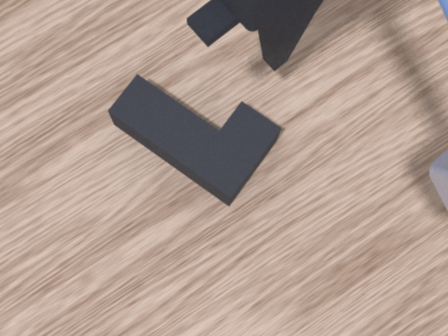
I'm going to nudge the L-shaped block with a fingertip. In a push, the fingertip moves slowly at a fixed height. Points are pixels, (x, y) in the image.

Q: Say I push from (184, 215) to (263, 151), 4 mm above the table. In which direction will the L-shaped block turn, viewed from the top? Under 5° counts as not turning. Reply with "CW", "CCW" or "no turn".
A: CCW

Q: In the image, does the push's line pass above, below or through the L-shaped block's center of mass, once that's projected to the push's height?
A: Below it

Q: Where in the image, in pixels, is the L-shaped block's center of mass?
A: (196, 139)

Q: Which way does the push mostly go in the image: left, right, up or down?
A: right
